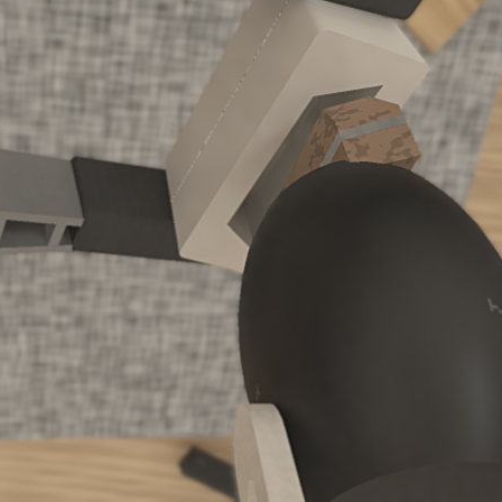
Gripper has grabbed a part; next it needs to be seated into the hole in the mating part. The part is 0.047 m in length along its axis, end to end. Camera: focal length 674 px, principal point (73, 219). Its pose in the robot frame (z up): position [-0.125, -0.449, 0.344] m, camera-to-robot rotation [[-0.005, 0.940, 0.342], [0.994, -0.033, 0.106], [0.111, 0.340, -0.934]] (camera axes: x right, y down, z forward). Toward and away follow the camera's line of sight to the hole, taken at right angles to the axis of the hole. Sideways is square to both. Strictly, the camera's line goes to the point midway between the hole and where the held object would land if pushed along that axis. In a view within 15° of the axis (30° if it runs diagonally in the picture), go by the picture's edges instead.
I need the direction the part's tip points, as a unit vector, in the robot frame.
[-0.46, 0.13, -0.88]
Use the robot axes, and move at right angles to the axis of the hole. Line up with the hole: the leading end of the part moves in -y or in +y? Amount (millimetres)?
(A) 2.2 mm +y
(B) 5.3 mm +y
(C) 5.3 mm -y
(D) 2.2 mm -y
D
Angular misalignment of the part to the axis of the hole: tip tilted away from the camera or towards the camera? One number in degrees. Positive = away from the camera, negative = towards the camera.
-3.9
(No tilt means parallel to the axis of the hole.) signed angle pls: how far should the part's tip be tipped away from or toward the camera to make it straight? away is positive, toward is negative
+3.9°
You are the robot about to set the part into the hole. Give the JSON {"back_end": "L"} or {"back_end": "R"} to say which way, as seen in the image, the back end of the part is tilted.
{"back_end": "L"}
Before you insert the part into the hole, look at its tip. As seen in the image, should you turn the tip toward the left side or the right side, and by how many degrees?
The left side, 4.1 degrees
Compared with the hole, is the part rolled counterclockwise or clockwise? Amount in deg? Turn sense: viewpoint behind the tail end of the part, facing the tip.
11.6° counterclockwise
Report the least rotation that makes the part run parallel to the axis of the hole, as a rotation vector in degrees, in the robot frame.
[-2, -5, 0]
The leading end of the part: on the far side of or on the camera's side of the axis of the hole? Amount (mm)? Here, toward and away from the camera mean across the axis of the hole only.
1.1 mm to the camera's side
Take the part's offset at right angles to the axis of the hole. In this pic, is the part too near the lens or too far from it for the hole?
Too near
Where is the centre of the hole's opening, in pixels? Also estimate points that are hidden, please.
(290, 172)
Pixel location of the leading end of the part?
(313, 163)
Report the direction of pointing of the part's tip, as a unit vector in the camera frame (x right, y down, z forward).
[0.03, -0.74, 0.67]
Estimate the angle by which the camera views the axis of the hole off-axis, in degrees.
41.6
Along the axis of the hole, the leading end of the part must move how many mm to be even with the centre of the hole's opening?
1.3 mm
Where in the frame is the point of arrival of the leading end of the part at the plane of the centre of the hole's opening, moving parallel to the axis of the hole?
(310, 158)
